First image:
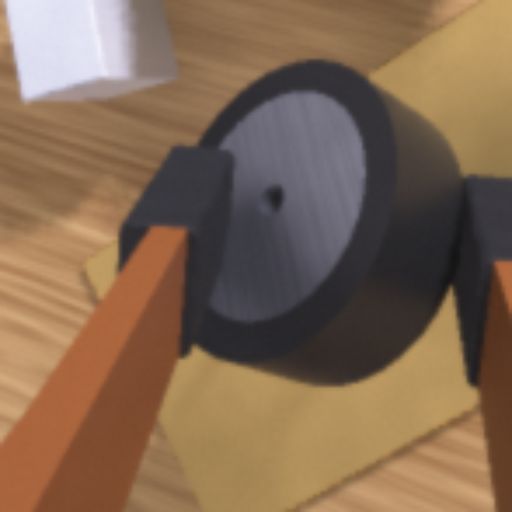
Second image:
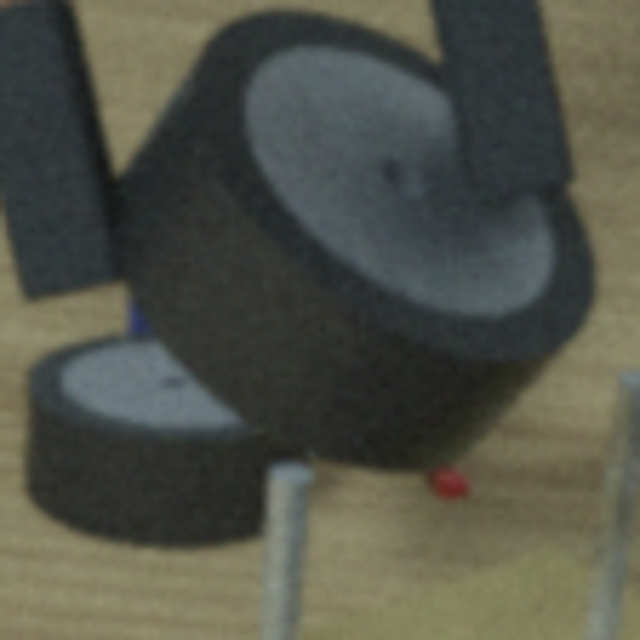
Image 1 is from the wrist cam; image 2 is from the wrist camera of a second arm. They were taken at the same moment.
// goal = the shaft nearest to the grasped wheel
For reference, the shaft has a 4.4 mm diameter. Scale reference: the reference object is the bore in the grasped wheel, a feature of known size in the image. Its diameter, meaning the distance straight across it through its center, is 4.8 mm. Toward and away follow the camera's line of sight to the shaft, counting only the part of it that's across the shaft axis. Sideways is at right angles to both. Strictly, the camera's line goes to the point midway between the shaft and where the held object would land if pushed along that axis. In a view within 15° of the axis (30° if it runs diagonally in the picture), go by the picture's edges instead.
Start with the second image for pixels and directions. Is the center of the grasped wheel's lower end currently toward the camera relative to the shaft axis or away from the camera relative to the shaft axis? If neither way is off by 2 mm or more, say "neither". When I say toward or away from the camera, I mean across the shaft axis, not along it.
neither

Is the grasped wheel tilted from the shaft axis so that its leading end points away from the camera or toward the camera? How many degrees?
21 degrees away

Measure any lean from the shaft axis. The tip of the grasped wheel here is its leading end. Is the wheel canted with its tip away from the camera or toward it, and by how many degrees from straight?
Tip away from the camera, 21°

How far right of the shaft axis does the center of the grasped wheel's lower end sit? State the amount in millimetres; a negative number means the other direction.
+0.4
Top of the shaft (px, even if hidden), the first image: (383, 211)
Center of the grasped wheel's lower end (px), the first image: (348, 236)
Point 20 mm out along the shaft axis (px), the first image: (349, 228)
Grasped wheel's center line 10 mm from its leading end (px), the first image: (307, 217)
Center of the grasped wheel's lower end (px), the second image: (309, 299)
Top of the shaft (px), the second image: (291, 473)
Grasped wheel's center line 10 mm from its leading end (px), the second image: (360, 233)
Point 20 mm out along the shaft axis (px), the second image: (306, 288)
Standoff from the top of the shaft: 18.3 mm
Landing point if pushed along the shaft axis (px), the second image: (296, 468)
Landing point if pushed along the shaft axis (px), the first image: (379, 219)

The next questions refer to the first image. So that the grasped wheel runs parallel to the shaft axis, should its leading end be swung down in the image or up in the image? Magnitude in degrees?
32 degrees up

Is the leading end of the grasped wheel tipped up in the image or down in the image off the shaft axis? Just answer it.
Down
